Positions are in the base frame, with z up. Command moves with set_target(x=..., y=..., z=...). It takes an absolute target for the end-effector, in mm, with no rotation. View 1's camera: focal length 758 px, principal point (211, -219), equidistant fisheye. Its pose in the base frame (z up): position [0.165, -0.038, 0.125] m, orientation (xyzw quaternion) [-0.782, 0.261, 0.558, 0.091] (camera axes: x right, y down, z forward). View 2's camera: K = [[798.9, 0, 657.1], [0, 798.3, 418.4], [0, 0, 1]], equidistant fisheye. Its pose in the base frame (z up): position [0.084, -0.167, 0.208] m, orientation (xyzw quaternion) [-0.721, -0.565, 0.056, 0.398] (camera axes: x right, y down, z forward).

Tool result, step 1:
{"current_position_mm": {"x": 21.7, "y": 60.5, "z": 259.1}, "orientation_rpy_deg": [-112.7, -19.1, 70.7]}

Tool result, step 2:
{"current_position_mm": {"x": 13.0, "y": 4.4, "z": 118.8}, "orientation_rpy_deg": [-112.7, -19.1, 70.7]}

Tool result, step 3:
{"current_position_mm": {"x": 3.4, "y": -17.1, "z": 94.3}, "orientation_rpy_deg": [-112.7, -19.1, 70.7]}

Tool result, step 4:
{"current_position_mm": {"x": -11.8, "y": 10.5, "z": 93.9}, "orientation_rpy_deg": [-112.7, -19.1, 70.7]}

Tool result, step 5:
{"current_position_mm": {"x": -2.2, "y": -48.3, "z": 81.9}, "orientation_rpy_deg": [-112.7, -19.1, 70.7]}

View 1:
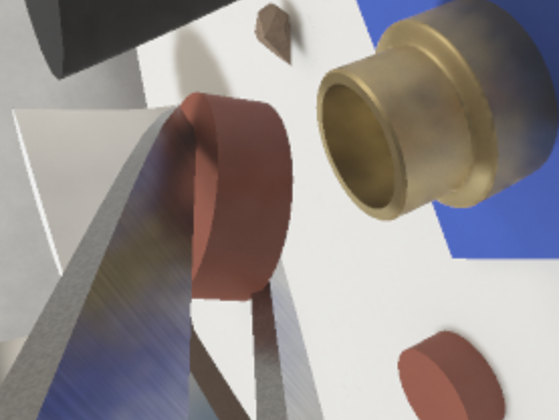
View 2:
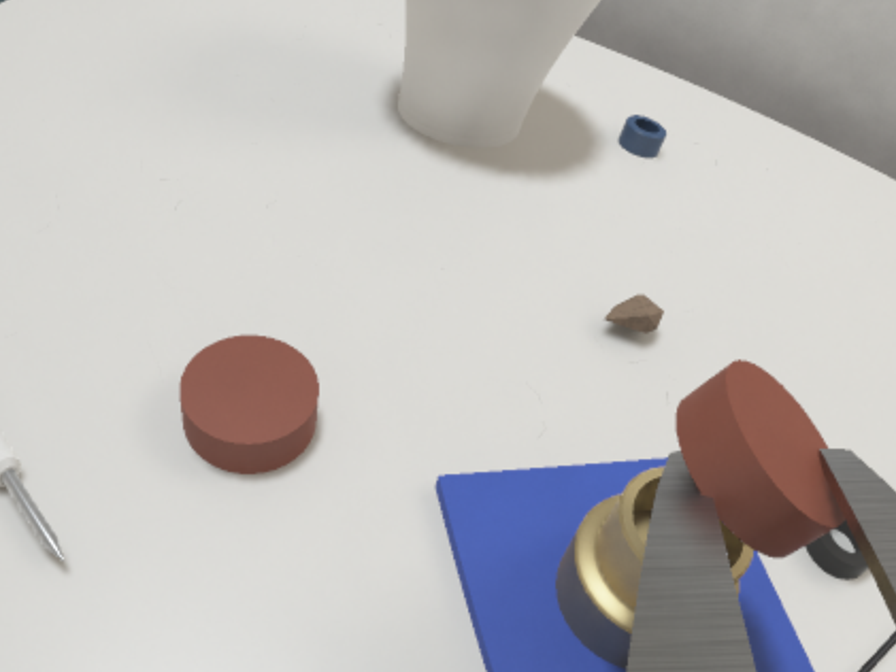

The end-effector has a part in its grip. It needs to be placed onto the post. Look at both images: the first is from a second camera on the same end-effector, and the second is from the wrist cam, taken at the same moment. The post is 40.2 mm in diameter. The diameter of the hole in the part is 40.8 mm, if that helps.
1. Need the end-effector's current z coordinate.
81.9 mm

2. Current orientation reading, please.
[-112.7, -19.1, 70.7]

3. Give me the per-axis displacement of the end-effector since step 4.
{"x": 9.6, "y": -58.8, "z": -12.0}

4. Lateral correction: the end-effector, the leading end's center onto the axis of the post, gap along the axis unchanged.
set_target(x=-7.6, y=-45.7, z=81.9)
